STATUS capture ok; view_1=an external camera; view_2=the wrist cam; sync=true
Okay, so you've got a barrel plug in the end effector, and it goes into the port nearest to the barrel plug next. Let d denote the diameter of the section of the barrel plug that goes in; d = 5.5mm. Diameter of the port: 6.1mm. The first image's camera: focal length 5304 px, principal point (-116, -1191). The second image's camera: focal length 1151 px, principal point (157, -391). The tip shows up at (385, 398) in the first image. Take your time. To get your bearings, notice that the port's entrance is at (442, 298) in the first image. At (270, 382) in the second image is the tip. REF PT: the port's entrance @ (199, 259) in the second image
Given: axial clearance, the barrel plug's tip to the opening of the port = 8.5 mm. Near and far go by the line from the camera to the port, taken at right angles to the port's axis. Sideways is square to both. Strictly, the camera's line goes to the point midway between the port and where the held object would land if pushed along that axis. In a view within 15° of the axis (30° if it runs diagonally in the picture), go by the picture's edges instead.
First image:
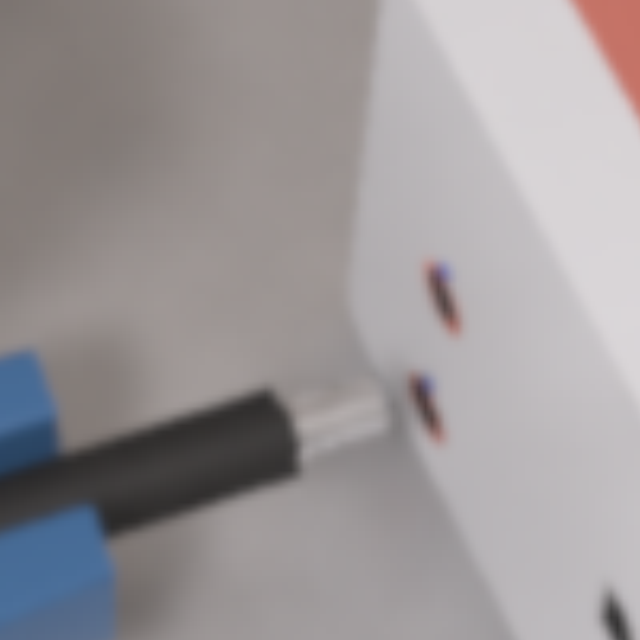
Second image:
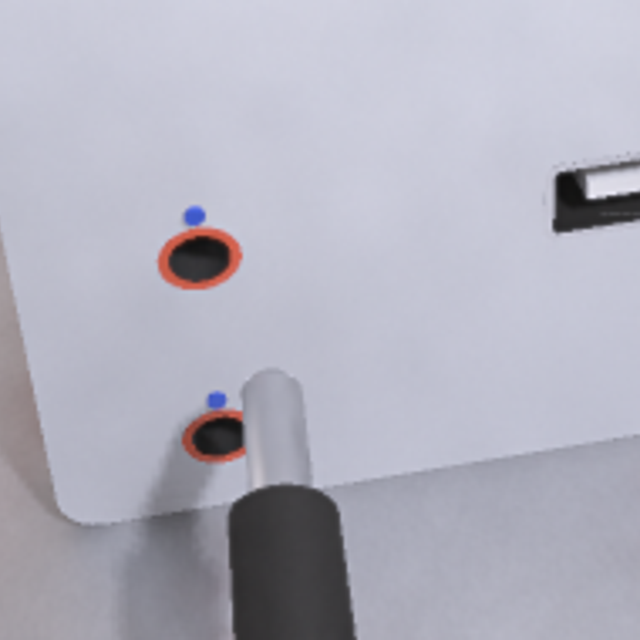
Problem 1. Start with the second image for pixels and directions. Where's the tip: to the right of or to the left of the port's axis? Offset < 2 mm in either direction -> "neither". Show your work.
Tip at (270, 382), port at (199, 259)
Gap along the axis ≈ 8.5 mm
Pushed straight in, it lands at (254, 296)
Its miss has a component of 48.3 px to the right
Scale that way ≈ 10.4 px/mm
Offset = 48.3 / 10.4 = 4.6 mm
Final answer: right
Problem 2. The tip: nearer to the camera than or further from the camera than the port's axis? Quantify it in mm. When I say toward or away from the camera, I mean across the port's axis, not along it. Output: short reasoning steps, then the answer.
The second image: tip at (270, 382), port at (199, 259)
The first image: tip at (385, 398), port at (442, 298)
Let g be the gap along the axis, d the offset away from the second image's camera, and s the offset to the right in the second image
s ≈ 4.6 mm
In the second image it looks 10.5 mm out along the axis: 0.78 g + 0.63 d - 0.01 s = 10.5
In the first image it looks 9.2 mm out along the axis: 0.97 g + 0.23 d - 0.1 s = 9.2
Solving: g = 8.5 mm, d = 6.2 mm
Final answer: further, 6.2 mm
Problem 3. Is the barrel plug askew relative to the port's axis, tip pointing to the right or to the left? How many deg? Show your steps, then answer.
Tip at (270, 382)
10 mm back along its center line: (282, 505)
If it were straight, that would be at (293, 502)
The difference has a component of 11.3 px to the left
At about 12.13 px/mm, that's 11.3 / 12.13 = 0.9 mm
Its back end leans asin(0.9 / 10) = 5° that way, so its tip points to the right
Final answer: right, 5°
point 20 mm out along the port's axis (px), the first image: (264, 372)
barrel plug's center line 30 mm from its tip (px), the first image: (105, 490)
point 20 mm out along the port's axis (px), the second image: (231, 482)
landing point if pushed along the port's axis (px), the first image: (460, 367)
